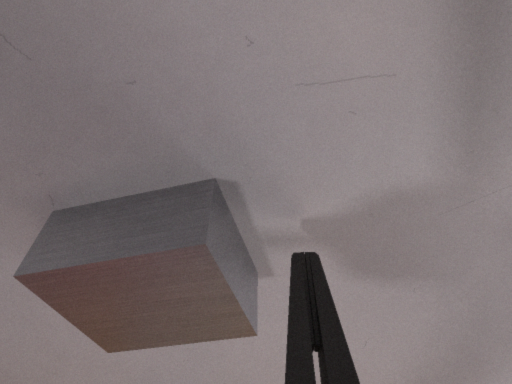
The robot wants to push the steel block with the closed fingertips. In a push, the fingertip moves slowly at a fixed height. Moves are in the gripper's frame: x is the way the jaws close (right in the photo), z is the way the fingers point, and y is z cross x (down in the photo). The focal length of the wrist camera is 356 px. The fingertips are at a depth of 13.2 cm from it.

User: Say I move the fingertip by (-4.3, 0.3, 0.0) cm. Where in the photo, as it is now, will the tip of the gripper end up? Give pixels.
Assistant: (188, 261)

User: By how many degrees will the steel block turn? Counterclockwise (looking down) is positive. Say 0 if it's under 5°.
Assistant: 7

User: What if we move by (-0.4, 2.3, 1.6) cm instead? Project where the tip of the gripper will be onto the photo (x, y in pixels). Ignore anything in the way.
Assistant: (288, 259)

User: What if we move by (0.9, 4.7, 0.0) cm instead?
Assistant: (318, 319)

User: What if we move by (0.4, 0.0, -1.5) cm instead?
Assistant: (321, 290)
